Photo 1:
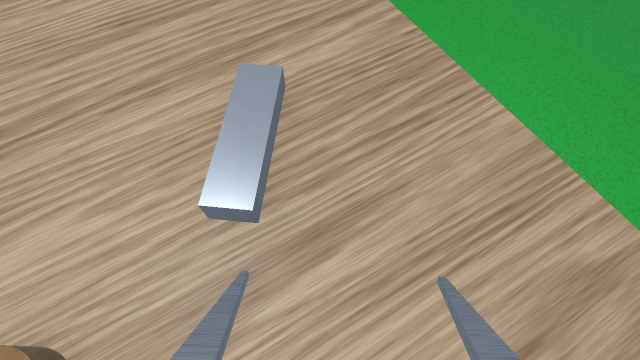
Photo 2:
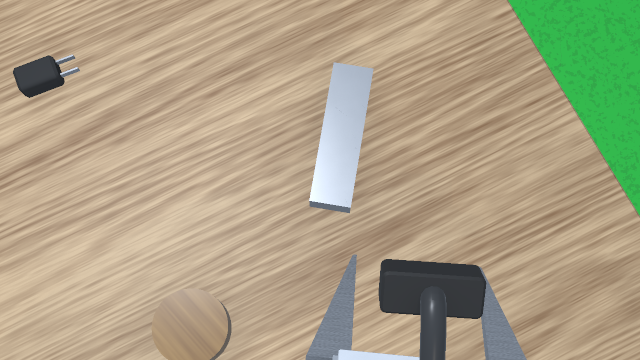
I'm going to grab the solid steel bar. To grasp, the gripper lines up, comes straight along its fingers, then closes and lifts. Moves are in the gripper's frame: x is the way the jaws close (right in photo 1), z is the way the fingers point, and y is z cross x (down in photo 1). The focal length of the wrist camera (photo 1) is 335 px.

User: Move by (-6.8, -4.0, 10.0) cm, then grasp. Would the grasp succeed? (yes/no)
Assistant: yes

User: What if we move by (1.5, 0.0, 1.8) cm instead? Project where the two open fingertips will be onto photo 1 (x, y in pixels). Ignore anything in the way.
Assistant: (282, 253) and (454, 258)

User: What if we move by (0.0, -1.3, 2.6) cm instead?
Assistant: (257, 224) and (427, 228)

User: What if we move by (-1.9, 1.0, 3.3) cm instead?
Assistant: (230, 252) and (386, 256)

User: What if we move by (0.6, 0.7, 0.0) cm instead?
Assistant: (260, 285) and (446, 290)

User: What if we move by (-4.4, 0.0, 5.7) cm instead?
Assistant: (200, 216) and (343, 220)
